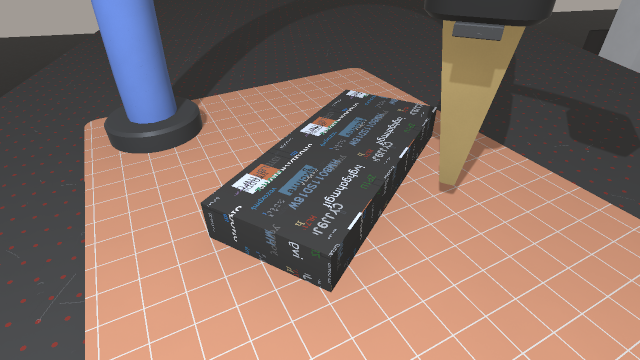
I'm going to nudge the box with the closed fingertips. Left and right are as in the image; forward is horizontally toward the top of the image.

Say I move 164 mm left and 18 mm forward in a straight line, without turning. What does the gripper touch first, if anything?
The box
